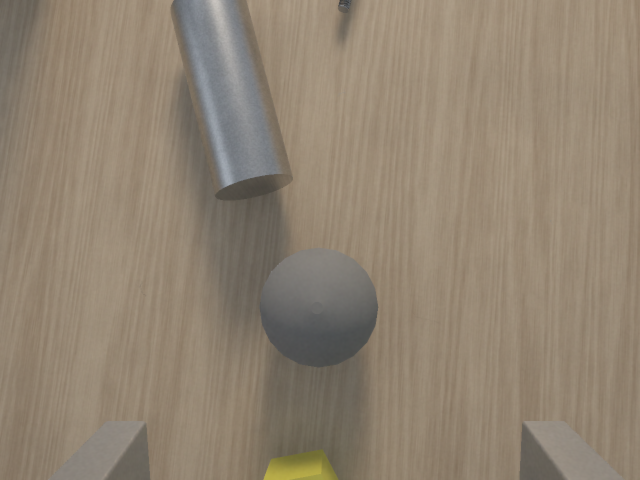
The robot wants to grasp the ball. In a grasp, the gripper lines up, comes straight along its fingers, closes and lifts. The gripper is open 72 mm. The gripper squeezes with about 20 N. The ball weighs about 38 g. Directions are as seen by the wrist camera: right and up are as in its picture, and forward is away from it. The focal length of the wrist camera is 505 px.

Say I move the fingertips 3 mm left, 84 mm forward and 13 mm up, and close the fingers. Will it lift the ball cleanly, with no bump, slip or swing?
No.
